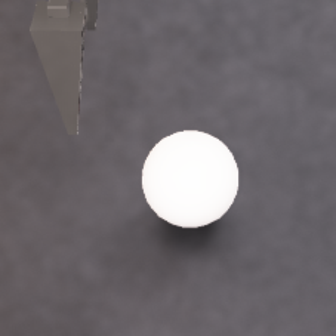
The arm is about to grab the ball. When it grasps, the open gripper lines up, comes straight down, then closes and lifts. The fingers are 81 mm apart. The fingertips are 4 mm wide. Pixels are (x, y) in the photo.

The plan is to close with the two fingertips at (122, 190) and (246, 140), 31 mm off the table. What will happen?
It's held firmly, and lifts cleanly.
